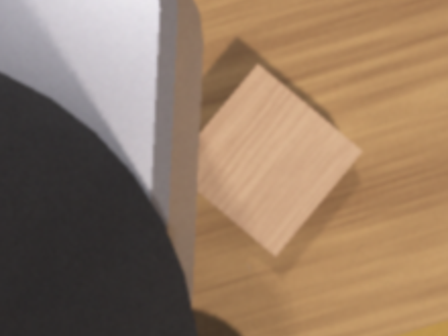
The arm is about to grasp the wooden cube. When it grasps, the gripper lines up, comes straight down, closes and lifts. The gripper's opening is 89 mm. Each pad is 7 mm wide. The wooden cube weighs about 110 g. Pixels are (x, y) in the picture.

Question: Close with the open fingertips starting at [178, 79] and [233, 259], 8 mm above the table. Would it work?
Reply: No
